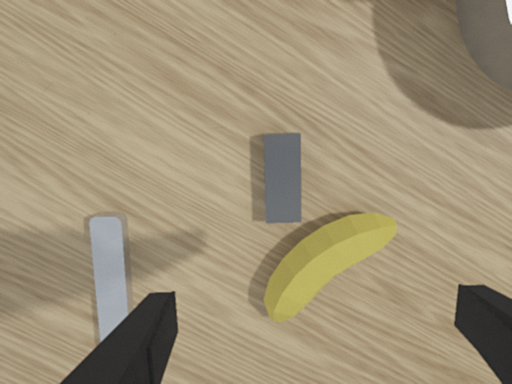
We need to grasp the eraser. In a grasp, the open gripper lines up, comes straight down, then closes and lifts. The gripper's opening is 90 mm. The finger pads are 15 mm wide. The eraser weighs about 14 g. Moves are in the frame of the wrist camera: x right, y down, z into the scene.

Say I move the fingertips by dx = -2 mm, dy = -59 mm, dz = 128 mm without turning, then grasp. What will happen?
It's held firmly, and lifts cleanly.

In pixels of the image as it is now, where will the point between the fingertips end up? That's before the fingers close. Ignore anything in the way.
[281, 159]

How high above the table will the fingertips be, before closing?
3 mm
